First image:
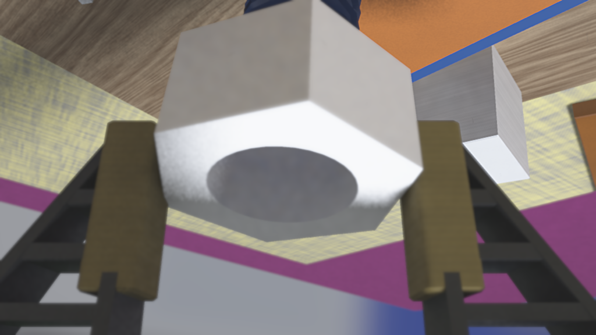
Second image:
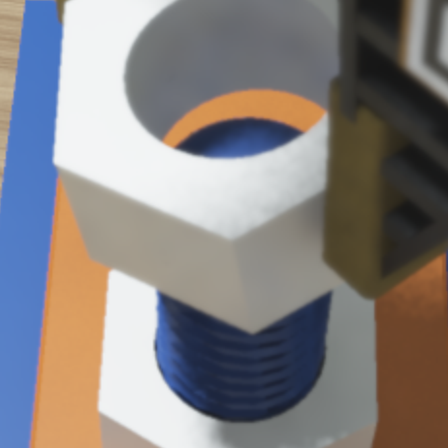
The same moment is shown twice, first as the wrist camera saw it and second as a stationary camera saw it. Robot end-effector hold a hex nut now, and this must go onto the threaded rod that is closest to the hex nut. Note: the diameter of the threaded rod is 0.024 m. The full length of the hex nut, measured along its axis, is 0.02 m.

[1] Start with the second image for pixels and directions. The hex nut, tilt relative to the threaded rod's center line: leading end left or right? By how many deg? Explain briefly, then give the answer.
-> Leading end at (252, 172)
20 mm back along its center line: (233, 70)
If it were straight, that would be at (259, 68)
The difference has a component of 26.5 px left
At about 9.11 px/mm, that's 26.5 / 9.11 = 2.9 mm
Its tail end leans asin(2.9 / 20) = 8° that way, so its leading end points right
=> right, 8 degrees

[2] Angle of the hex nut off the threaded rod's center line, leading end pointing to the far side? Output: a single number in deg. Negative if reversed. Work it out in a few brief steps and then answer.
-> Leading end at (252, 172)
20 mm back along its center line: (233, 70)
If it were straight, that would be at (259, 68)
The difference has a component of 2.3 px to the near side
At about 7.18 px/mm, that's 2.3 / 7.18 = 0.3 mm
Its tail end leans asin(0.3 / 20) = 1° that way, so its leading end points to the far side
=> 1
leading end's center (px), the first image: (288, 94)
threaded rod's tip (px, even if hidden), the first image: (291, 78)
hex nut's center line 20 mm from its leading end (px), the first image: (282, 187)
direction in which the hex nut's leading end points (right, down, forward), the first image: [0.04, -0.84, 0.54]
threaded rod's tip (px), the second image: (250, 189)
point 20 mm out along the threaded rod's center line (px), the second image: (258, 89)
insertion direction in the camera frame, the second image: [-0.02, 0.55, 0.83]
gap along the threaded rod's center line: 3.7 mm
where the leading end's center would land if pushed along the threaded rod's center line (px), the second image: (251, 189)
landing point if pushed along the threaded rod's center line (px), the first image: (291, 78)

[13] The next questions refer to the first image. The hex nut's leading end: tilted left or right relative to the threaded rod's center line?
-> left

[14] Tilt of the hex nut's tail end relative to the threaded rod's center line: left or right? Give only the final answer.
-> right
